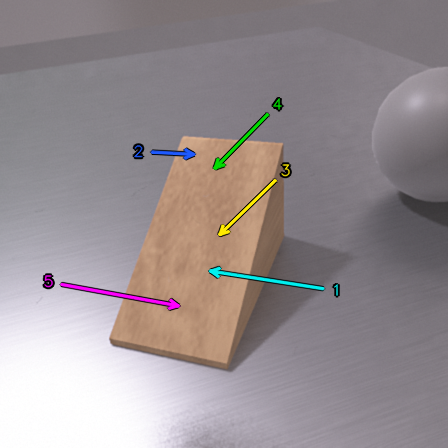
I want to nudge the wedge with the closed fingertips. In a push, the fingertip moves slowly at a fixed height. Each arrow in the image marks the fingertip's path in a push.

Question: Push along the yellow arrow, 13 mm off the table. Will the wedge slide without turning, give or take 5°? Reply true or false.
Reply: true
